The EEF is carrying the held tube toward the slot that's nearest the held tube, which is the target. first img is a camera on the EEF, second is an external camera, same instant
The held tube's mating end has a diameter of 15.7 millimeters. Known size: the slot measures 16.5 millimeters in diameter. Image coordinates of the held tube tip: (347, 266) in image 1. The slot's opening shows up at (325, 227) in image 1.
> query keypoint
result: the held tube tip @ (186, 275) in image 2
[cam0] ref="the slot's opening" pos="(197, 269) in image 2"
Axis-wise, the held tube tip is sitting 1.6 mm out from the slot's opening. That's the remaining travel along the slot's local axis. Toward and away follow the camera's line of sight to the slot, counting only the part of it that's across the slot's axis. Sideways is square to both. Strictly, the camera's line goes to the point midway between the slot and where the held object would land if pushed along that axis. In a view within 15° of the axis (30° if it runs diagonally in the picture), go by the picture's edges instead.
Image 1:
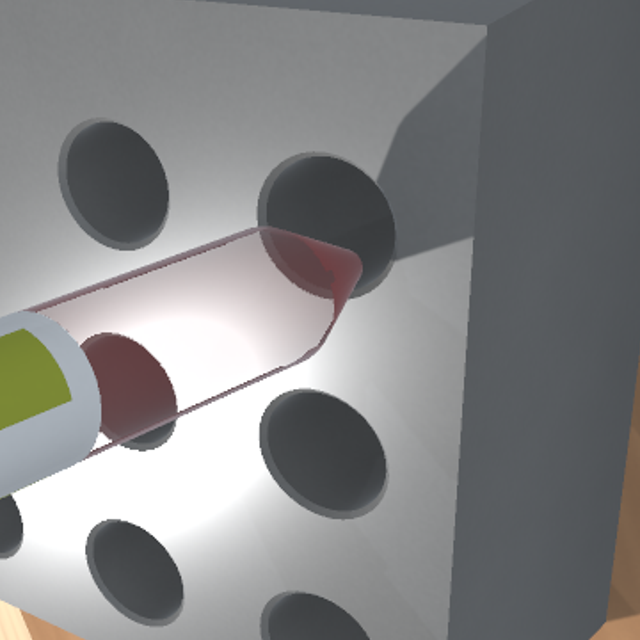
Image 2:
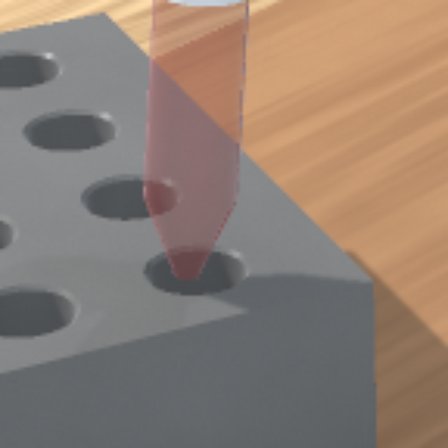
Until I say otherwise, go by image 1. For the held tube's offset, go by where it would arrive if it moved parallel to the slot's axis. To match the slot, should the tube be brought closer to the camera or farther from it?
Farther

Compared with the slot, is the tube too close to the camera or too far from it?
Too close

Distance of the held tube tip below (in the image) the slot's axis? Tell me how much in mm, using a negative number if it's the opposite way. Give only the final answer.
5.1

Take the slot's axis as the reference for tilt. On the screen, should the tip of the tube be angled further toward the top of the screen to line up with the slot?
Yes

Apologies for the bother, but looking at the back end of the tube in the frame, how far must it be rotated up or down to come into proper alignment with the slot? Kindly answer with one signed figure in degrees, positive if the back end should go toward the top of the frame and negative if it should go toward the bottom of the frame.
-7°
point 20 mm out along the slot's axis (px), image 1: (223, 290)
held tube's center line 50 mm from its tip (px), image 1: (41, 389)
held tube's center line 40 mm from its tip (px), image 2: (198, 51)
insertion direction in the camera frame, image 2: [-0.01, 0.92, 0.39]
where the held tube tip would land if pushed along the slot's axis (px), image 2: (186, 283)
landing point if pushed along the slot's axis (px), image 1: (354, 261)

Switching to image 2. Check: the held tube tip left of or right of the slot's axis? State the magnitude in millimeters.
left, 1.8 mm

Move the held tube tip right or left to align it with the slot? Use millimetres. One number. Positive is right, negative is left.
1.8
